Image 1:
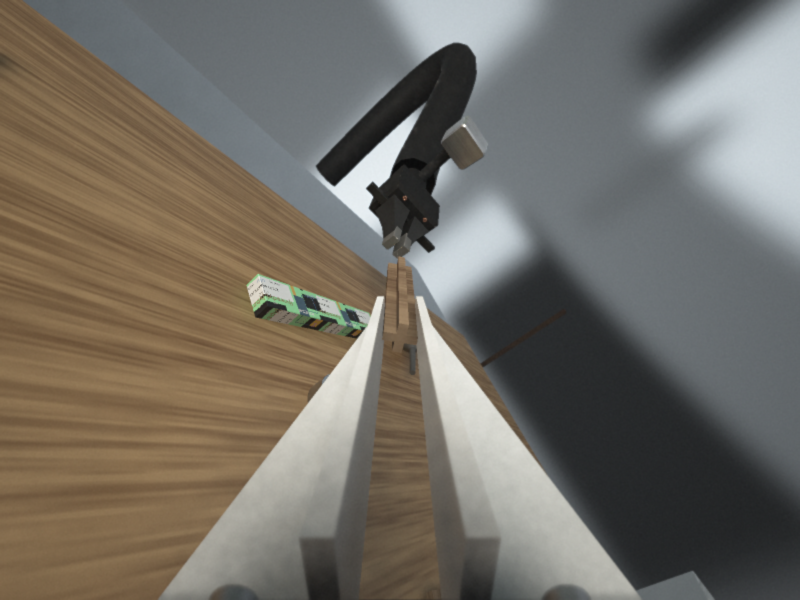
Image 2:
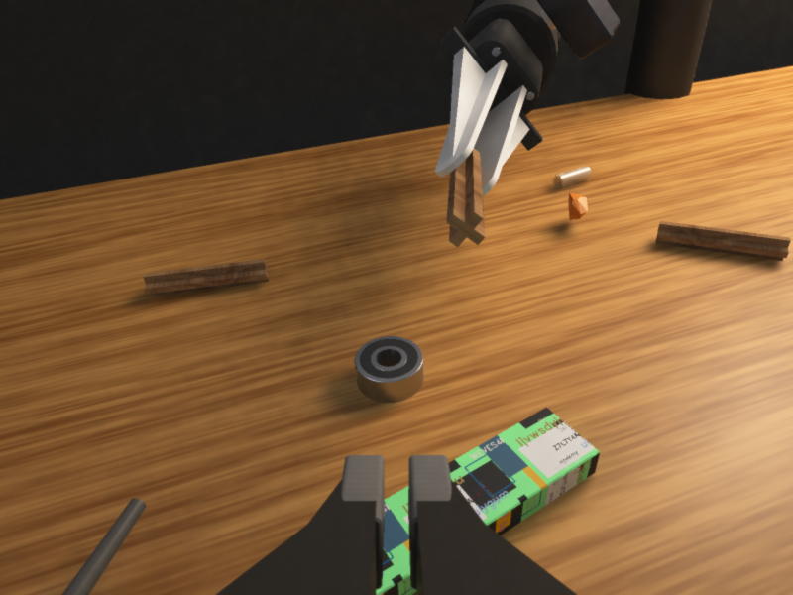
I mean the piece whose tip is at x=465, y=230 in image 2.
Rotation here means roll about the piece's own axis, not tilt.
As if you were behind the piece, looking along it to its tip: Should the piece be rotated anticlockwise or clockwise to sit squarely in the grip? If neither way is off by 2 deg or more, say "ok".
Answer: anticlockwise
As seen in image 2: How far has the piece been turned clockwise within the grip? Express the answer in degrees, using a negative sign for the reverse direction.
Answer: -12
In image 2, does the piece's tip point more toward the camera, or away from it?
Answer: toward
